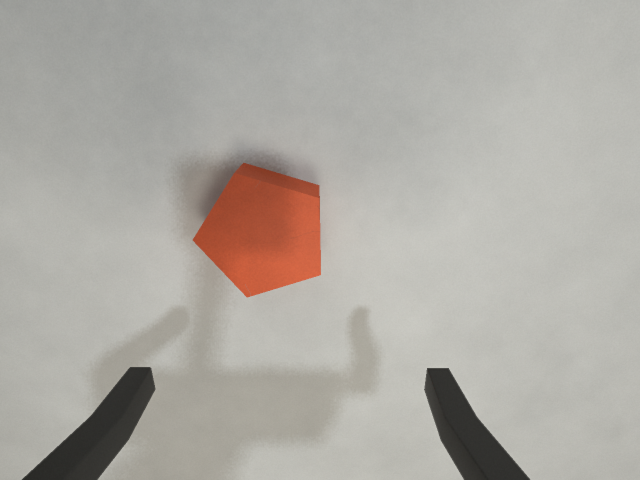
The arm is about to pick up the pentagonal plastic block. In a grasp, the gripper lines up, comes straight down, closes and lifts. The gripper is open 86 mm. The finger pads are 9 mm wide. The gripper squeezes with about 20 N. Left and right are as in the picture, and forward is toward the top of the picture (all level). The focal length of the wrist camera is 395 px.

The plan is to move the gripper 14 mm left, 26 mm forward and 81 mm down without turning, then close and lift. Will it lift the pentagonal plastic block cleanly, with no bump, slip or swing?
Yes

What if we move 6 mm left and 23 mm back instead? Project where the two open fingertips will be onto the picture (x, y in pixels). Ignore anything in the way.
(145, 432) and (399, 433)

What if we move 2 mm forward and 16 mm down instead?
(170, 342) and (415, 342)
